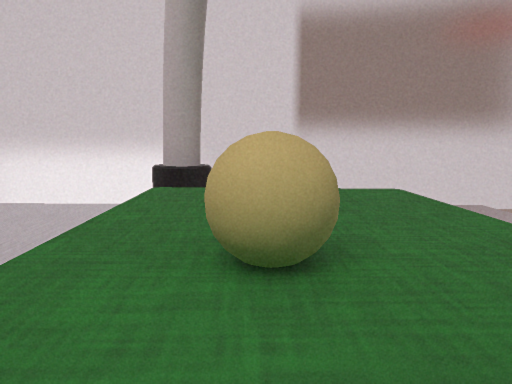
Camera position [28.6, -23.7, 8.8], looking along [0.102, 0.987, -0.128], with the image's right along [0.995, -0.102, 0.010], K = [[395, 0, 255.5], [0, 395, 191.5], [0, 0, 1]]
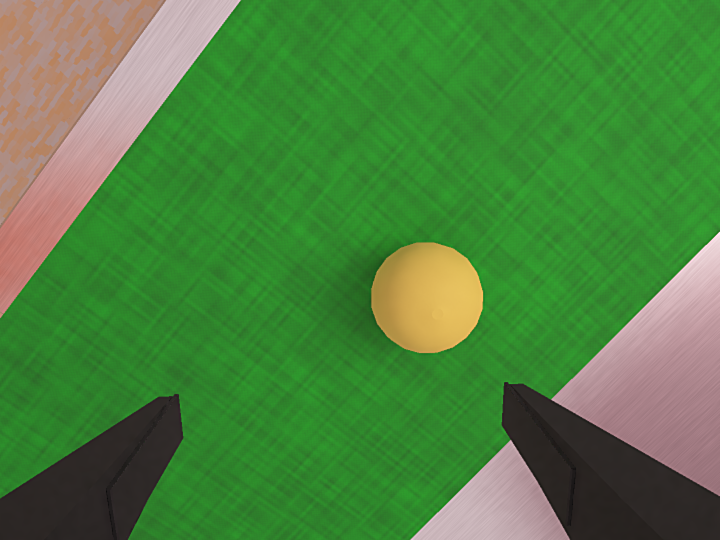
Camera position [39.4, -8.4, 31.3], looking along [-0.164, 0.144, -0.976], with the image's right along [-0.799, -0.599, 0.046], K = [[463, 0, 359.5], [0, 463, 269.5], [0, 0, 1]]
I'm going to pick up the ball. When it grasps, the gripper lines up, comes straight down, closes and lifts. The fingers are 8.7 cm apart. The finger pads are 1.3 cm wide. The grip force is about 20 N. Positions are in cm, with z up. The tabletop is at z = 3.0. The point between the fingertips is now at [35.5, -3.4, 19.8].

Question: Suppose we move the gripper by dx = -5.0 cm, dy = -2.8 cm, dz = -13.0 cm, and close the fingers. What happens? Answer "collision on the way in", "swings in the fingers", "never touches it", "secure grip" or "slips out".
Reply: secure grip

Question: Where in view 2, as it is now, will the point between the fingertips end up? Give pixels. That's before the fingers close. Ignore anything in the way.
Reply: [444, 300]

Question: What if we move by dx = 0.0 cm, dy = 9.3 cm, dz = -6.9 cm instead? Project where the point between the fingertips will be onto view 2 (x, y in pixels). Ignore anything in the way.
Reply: [218, 485]

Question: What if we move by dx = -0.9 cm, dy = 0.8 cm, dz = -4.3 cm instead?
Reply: [349, 377]
